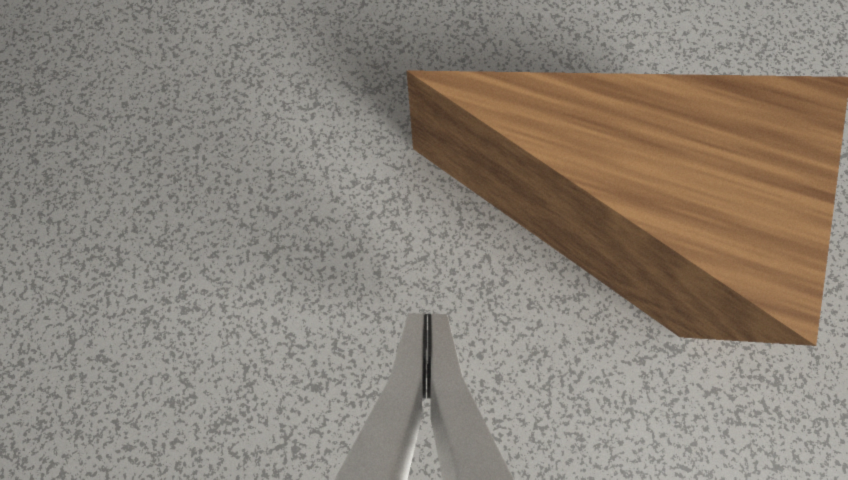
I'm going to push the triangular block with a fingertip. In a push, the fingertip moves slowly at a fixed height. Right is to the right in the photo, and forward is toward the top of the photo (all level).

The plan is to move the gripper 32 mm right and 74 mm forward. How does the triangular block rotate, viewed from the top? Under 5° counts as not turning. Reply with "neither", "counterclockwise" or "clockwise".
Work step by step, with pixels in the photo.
The push goes from (427, 332) to (526, 92).
In the photo, it goes mostly up.
The center of mass is at (633, 187). Projected to the push's height, it's at (626, 191).
The push's line passes left of the center of mass.
Pushing up, left of the center of mass, turns it clockwise.
Answer: clockwise

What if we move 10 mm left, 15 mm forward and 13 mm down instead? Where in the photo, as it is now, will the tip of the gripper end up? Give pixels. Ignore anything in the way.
(397, 284)

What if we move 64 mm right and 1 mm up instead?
(658, 332)

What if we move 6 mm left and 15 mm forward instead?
(406, 278)

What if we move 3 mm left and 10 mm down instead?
(418, 331)
